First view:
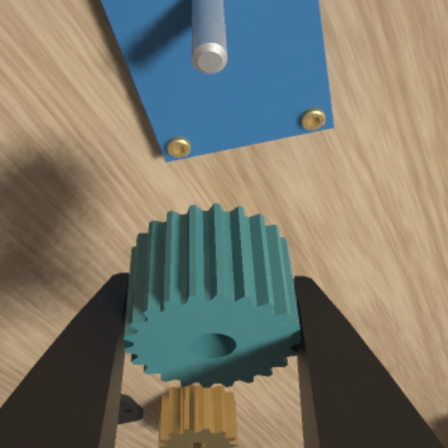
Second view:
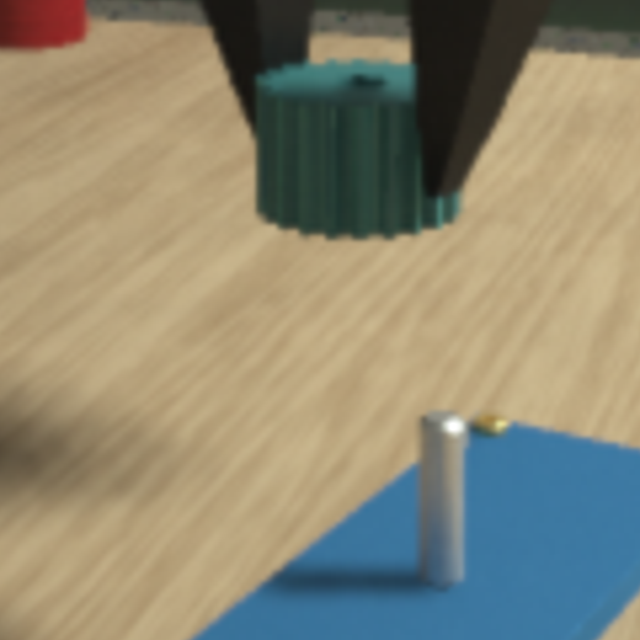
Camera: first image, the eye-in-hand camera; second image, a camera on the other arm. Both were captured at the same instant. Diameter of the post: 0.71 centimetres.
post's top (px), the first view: (209, 61)
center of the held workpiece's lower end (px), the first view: (210, 258)
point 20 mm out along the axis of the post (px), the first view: (212, 125)
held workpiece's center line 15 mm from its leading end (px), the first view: (212, 331)
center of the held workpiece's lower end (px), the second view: (358, 209)
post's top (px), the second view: (442, 415)
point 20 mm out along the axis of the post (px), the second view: (444, 289)
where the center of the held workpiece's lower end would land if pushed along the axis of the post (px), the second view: (358, 449)
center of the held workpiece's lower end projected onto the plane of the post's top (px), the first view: (206, 131)
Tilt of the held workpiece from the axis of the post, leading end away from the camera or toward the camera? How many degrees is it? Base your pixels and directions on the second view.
0°
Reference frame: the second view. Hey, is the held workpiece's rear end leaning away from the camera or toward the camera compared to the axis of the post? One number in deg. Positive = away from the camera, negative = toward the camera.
0
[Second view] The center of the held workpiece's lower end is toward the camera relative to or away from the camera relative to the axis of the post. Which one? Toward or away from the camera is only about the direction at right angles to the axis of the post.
toward
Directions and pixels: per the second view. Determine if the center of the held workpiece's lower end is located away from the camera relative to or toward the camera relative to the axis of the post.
toward
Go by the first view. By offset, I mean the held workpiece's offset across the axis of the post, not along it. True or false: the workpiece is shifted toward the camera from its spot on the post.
False
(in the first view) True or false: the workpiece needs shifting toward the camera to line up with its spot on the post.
True
